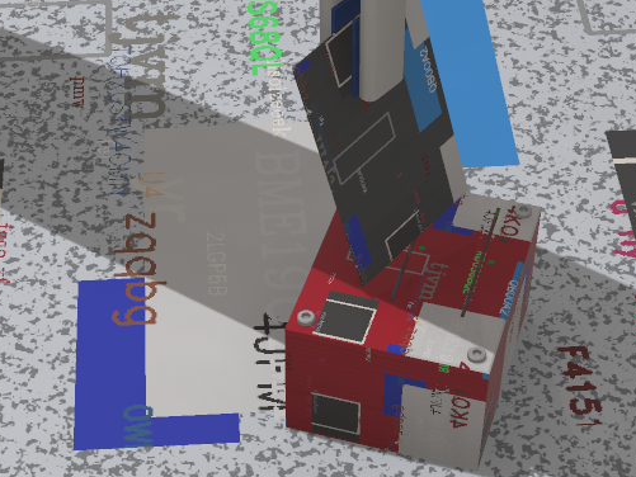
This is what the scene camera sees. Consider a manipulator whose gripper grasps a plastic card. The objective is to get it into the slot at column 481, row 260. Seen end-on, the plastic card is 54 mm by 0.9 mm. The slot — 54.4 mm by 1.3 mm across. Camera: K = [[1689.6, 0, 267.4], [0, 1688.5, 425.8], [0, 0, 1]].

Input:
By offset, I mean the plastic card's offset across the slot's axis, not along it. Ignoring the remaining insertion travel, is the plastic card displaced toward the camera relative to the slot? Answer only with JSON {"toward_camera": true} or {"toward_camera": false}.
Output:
{"toward_camera": false}

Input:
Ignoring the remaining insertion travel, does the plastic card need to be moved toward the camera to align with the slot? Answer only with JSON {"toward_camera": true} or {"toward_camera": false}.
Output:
{"toward_camera": true}

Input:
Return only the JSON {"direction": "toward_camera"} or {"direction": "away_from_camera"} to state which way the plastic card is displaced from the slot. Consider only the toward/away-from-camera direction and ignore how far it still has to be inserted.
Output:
{"direction": "away_from_camera"}

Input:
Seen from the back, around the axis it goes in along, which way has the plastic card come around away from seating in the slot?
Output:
Clockwise

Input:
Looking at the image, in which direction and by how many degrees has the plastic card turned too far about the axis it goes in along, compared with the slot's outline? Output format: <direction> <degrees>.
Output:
clockwise 26

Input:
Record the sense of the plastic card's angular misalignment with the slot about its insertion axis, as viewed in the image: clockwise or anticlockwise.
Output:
clockwise

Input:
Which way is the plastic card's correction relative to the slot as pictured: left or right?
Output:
Right

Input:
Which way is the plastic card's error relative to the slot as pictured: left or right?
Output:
Left

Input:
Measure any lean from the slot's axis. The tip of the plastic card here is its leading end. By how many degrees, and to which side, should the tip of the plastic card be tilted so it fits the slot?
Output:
16° to the left

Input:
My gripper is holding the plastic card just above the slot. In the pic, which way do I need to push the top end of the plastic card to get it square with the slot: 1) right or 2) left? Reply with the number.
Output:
1

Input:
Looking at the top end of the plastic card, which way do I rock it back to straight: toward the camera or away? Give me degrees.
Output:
Toward the camera, 3°

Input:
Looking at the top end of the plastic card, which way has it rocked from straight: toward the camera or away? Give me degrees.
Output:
Away from the camera, 3°

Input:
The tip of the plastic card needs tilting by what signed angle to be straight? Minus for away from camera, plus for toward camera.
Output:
-3°
